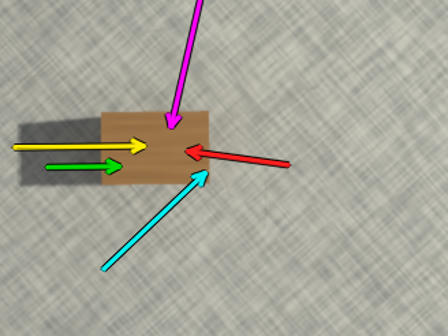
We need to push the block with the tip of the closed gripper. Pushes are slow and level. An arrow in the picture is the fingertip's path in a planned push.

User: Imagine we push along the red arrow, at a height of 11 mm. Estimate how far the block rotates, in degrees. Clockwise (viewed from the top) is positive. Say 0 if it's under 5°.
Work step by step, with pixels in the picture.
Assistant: The push goes from (288, 164) to (188, 151).
In the picture, it goes mostly left.
The center of mass is at (153, 146).
The push's line passes through the center of mass.
Pushing left, through the center of mass, slides it with almost no turn.
Answer: 0
